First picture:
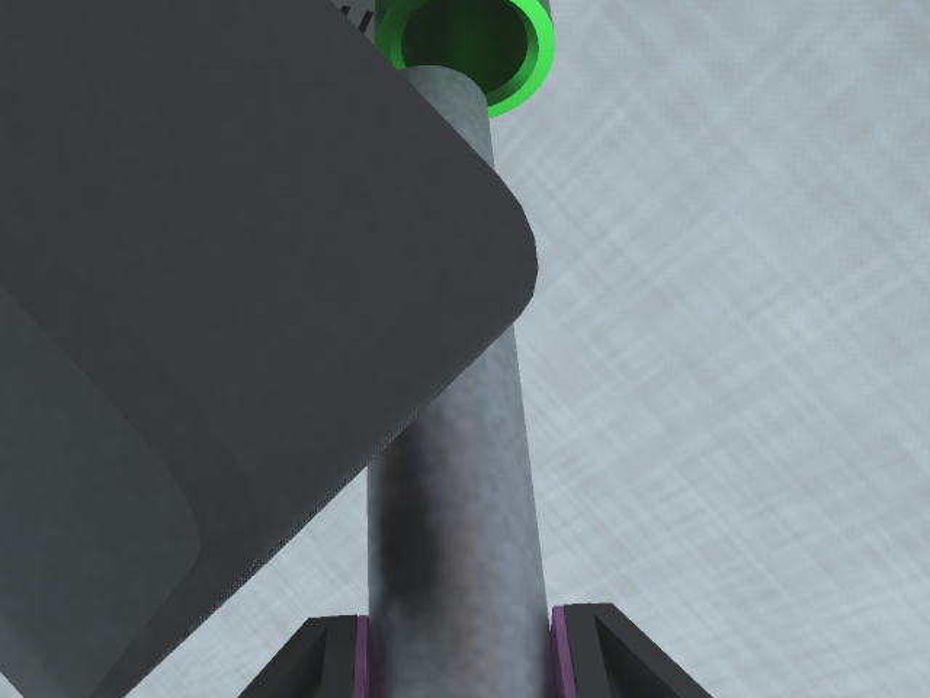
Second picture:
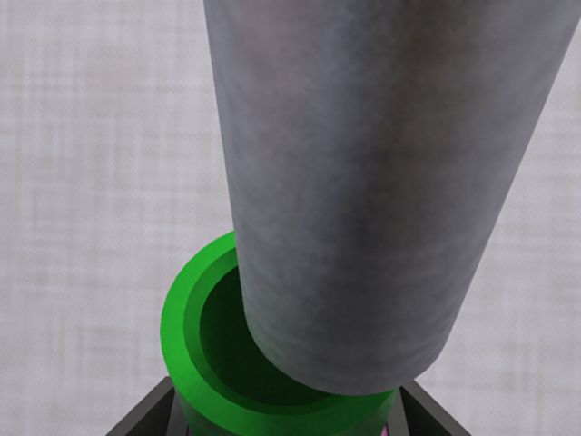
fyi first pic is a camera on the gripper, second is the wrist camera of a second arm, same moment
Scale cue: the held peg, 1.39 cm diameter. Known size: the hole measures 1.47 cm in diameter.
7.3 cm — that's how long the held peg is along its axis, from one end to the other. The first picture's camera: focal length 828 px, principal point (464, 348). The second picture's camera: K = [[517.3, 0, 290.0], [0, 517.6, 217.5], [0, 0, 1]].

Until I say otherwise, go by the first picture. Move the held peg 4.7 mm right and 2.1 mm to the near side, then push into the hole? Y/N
Yes. It's already straight, so go ahead.

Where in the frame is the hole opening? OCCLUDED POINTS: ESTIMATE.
(464, 54)

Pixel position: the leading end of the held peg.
(425, 115)

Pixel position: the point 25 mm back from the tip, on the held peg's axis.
(437, 300)

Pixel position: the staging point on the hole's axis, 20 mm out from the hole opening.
(474, 187)

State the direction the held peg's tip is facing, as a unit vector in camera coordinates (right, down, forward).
[-0.07, -0.86, 0.51]

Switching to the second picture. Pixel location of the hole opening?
(286, 313)

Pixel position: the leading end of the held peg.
(346, 296)

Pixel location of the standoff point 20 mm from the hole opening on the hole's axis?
(285, 114)

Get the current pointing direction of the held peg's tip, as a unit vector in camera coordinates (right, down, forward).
[0.01, 0.68, 0.73]

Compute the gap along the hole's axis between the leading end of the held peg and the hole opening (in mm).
7.2 mm

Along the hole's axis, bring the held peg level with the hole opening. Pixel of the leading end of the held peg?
(339, 348)

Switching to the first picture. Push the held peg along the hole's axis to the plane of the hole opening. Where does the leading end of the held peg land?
(424, 71)

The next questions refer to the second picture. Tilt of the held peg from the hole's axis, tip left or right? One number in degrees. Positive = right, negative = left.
+0.7
